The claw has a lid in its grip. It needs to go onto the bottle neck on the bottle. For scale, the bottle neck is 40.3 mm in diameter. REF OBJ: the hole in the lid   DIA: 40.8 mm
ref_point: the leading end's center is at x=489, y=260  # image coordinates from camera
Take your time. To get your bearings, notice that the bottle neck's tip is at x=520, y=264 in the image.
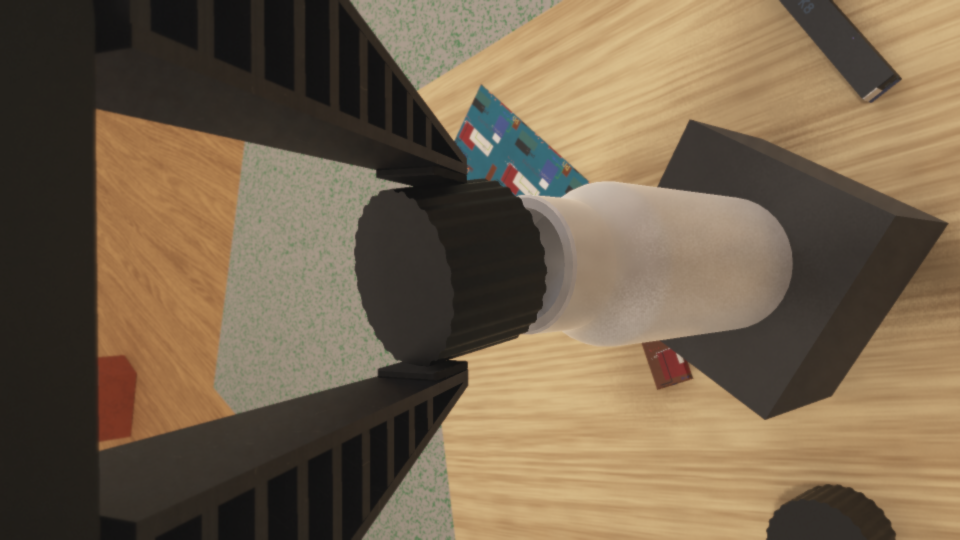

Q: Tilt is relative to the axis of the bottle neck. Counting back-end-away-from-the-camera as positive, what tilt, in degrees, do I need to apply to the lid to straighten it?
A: -4 degrees
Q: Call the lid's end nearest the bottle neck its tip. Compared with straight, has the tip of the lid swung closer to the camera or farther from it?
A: closer
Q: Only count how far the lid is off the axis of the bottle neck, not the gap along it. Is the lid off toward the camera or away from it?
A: toward
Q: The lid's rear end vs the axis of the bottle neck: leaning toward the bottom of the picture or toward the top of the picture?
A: down
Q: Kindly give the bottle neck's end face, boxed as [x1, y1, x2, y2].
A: [475, 197, 572, 331]
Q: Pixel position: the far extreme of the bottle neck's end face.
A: x=475, y=264
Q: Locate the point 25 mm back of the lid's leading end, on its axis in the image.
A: x=412, y=277
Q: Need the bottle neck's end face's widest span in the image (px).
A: 134 px
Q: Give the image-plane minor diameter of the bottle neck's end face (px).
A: 97 px
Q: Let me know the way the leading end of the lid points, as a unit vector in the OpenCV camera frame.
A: [0.77, -0.17, 0.61]
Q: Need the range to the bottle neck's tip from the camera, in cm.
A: 19.5 cm
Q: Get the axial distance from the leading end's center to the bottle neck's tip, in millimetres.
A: 13.2 mm
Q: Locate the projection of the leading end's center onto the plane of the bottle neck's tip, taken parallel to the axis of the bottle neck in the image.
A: x=522, y=260
